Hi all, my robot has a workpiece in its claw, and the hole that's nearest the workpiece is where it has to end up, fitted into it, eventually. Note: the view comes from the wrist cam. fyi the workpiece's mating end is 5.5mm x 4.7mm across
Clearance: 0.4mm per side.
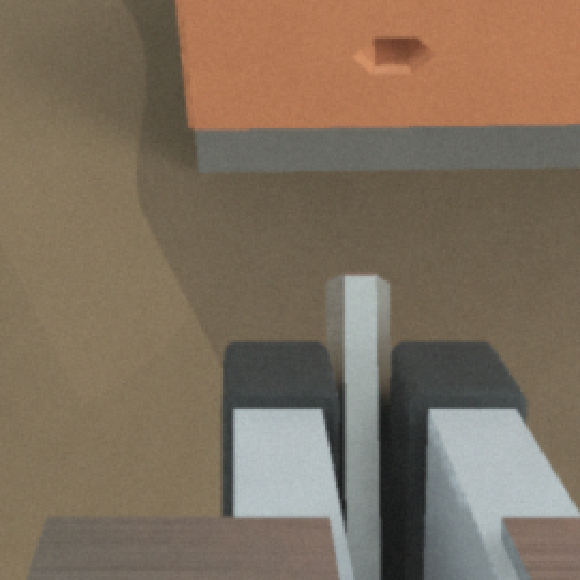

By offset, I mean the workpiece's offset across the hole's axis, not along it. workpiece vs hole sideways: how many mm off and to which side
4.0 mm, left
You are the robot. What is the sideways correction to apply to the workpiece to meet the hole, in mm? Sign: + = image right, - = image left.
+4.0 mm
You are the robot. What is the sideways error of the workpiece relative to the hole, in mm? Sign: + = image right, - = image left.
-4.0 mm
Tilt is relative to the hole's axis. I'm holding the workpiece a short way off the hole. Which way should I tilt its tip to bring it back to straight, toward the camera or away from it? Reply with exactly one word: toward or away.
away
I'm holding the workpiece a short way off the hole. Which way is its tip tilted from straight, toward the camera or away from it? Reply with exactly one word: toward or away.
toward
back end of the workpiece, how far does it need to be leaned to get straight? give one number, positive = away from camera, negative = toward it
-6°
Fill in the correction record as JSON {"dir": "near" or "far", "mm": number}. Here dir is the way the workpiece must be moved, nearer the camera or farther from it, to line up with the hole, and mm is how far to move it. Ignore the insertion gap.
{"dir": "far", "mm": 1.2}
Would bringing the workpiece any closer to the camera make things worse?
Yes
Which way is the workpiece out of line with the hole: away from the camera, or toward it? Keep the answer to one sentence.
It is out of line toward the camera.
